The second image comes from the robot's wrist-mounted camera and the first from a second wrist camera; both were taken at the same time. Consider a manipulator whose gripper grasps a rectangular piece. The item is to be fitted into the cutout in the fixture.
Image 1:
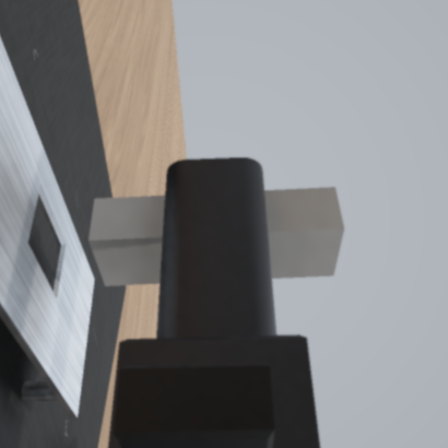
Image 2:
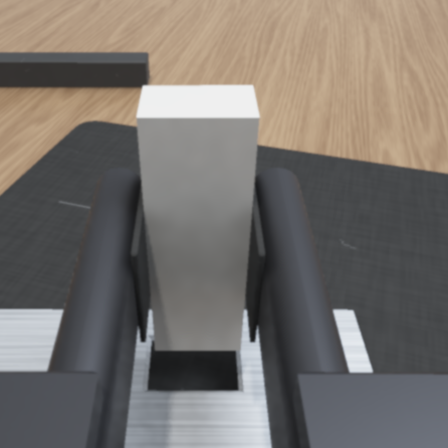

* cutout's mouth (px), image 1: (49, 243)
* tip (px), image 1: (100, 243)
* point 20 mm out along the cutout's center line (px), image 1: (132, 239)
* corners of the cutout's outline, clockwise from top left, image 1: (41, 190), (64, 244), (56, 293), (30, 241)
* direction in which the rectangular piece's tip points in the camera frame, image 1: [-1.00, 0.05, 0.03]
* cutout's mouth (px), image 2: (193, 362)
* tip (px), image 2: (197, 329)
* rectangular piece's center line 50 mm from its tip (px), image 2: (197, 132)
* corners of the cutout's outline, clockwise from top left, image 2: (151, 338), (235, 338), (239, 388), (146, 388)
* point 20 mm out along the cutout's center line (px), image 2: (192, 304)
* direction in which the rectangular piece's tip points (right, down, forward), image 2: [0.01, 0.79, 0.62]
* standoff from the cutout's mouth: 11.9 mm
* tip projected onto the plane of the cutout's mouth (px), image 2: (197, 362)
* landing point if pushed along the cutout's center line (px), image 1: (50, 245)
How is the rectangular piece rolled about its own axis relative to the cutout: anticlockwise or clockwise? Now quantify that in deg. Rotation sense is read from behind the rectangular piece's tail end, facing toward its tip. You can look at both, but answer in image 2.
0 deg
